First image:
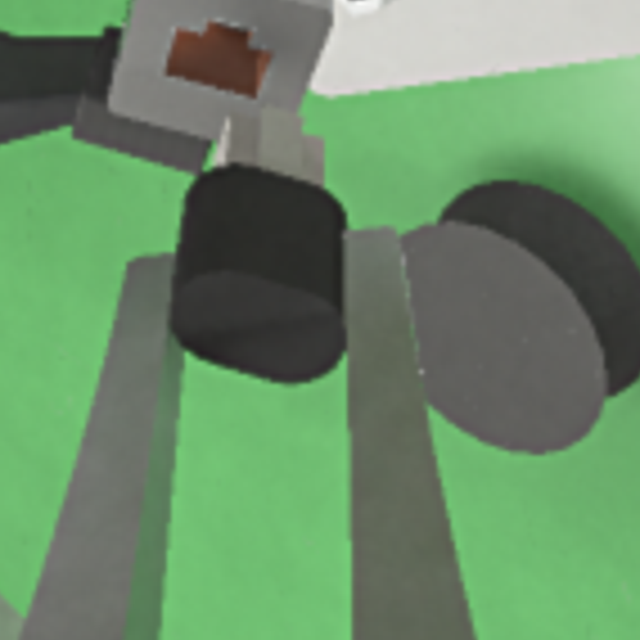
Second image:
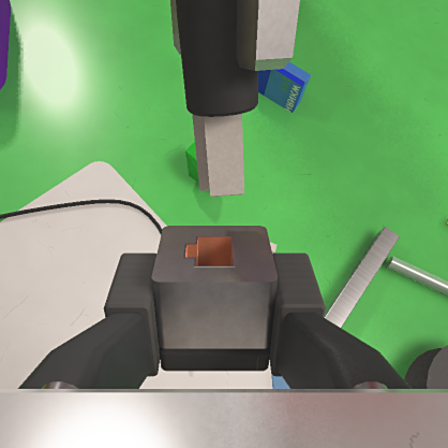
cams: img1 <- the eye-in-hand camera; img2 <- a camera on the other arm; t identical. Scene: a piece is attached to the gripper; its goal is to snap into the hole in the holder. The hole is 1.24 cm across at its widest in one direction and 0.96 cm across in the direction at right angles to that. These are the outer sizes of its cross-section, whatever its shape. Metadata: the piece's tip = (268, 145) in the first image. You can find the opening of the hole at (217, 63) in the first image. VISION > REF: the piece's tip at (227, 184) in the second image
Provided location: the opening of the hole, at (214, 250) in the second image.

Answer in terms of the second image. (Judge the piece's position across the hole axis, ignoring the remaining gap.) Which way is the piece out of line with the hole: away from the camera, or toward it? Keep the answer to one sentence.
It is out of line away from the camera.
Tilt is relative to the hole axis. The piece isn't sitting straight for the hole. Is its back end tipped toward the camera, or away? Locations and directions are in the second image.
Toward
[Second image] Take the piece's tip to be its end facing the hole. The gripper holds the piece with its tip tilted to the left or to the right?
The tip is tilted to the right.
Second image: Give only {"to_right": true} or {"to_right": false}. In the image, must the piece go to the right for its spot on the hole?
{"to_right": false}
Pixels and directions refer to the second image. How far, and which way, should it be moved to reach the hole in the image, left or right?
2 mm left
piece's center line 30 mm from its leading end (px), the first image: (260, 298)
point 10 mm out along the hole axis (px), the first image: (212, 108)
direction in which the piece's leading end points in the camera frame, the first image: [0.15, -0.48, 0.86]
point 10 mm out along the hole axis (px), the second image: (214, 203)
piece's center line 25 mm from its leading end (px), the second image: (218, 39)
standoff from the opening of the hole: 11 mm
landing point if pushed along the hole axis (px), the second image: (226, 233)
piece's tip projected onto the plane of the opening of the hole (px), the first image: (270, 95)
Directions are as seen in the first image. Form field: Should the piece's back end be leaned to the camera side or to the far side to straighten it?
The back end should be leaned 5° to the far side.
